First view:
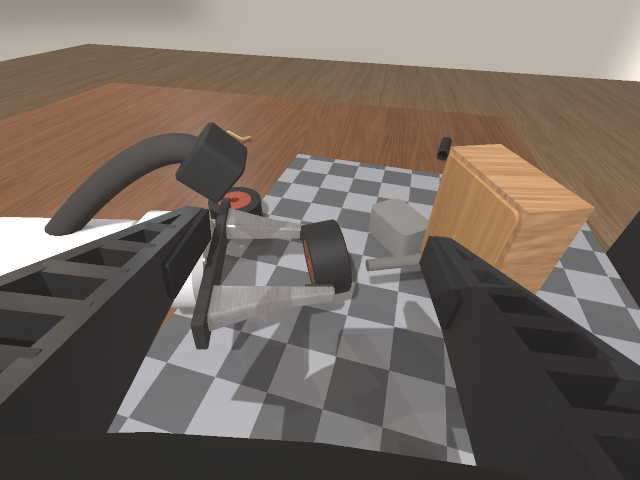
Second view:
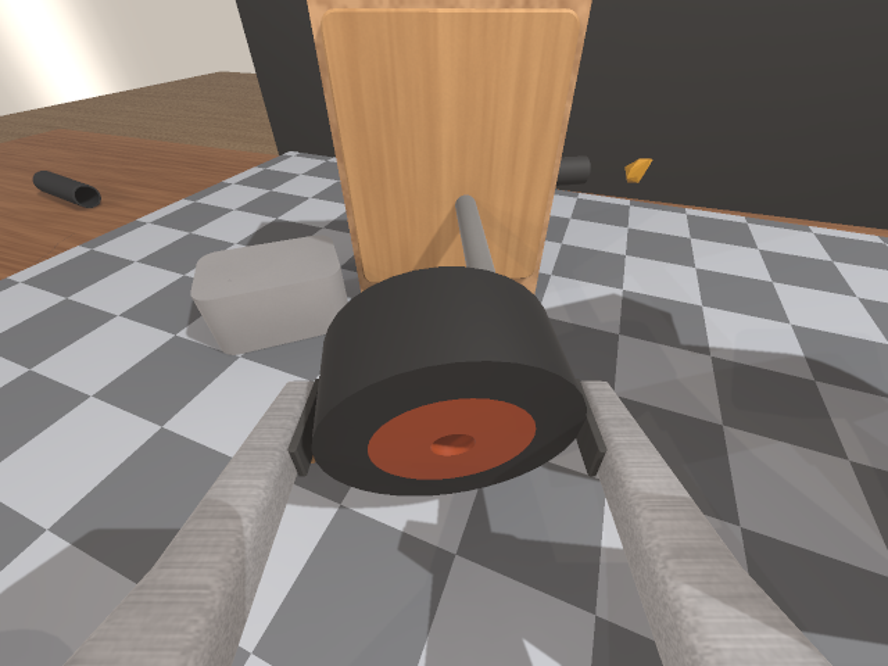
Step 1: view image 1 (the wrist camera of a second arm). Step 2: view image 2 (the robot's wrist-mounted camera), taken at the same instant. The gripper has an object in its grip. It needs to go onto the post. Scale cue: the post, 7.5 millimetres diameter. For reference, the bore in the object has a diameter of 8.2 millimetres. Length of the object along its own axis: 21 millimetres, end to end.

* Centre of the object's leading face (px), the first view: [340, 254]
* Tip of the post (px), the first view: [367, 265]
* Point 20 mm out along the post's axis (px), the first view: [336, 268]
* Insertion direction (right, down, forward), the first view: [0.99, -0.09, 0.14]
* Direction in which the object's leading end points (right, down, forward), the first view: [0.97, -0.20, 0.13]
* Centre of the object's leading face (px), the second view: [439, 353]
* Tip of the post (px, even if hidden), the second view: [489, 307]
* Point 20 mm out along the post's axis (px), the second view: [503, 367]
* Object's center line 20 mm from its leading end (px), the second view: [452, 438]
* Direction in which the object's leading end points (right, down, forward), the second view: [-0.13, -0.73, 0.67]
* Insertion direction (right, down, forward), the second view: [-0.06, -0.67, 0.74]
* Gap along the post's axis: 14.1 mm
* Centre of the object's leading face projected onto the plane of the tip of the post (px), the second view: [436, 312]
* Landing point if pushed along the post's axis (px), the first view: [361, 252]
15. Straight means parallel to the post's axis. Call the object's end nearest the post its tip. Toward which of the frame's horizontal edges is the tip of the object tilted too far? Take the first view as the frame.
Toward the top edge
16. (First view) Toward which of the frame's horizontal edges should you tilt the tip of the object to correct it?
Toward the bottom edge
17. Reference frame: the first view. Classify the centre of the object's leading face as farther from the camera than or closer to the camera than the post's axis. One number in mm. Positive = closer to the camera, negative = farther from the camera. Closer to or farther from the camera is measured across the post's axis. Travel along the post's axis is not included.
-10.0
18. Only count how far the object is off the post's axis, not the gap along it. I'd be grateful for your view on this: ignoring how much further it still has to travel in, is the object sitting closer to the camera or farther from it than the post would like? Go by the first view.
farther
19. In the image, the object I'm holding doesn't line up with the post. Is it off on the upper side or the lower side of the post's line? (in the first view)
upper
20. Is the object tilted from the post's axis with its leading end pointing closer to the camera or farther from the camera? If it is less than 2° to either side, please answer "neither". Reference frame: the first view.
neither
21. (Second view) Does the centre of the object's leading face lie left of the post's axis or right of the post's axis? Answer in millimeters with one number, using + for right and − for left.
-13.0
